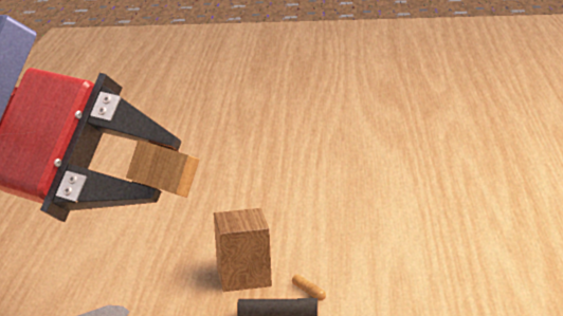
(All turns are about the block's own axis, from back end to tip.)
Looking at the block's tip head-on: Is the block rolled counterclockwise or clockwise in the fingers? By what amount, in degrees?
Counterclockwise, 10.6°

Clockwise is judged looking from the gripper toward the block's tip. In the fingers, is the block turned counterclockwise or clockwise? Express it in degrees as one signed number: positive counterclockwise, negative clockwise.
-10.6

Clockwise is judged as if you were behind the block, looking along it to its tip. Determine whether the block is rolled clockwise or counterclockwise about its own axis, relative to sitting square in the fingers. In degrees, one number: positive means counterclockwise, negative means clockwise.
-10.6

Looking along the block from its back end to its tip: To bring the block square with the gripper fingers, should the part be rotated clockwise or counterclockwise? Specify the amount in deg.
Counterclockwise, 10.6°

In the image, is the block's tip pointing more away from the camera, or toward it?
Toward
